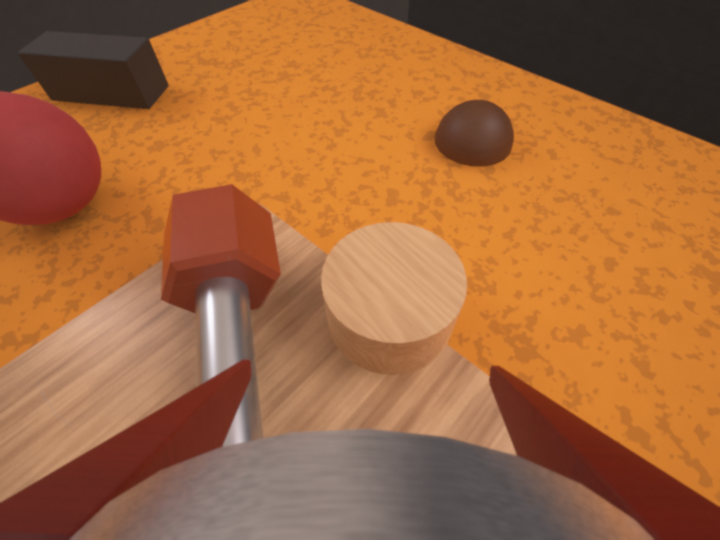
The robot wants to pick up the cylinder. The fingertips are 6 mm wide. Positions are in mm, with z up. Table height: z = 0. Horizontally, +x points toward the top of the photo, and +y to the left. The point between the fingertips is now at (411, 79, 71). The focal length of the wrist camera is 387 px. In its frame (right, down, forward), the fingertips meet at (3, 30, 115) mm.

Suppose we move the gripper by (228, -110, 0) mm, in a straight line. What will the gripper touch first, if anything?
Nothing

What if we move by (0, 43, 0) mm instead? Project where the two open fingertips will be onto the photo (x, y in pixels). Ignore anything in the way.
(110, 368) and (345, 374)

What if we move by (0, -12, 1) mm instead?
(291, 367) and (531, 372)
